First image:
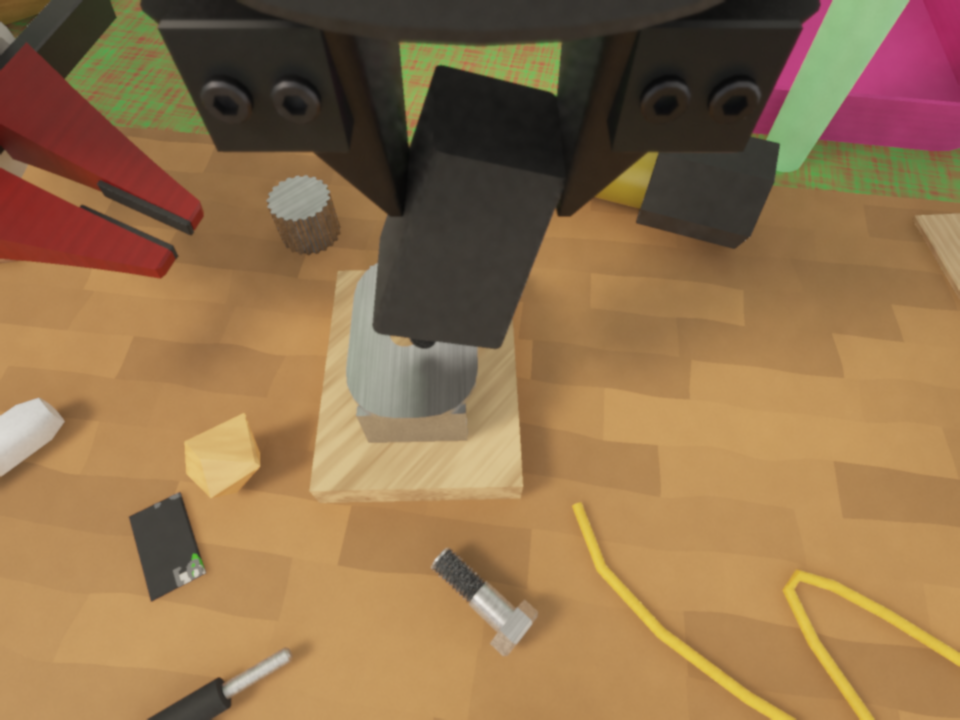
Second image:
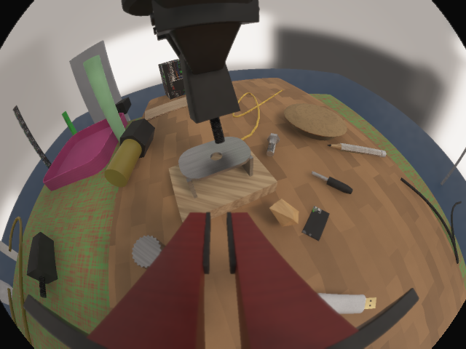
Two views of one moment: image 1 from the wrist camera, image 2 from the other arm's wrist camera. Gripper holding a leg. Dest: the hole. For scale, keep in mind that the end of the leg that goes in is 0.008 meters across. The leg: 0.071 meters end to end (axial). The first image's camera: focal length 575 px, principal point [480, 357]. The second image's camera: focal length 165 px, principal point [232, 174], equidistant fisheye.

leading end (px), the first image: [422, 337]
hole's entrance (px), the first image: [405, 332]
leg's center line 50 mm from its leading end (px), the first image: [469, 206]
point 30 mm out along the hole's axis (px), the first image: [391, 267]
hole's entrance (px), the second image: [216, 156]
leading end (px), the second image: [220, 141]
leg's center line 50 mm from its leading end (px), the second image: [204, 76]
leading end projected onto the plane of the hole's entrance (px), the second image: [221, 149]
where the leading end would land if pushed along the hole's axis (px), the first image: [424, 351]

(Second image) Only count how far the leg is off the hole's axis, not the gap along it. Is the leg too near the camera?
No

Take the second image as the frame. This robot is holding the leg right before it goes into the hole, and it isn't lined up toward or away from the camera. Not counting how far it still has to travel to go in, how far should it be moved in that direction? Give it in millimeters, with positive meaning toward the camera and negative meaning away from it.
+7 mm

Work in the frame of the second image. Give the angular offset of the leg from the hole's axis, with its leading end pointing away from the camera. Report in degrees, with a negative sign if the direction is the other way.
-15
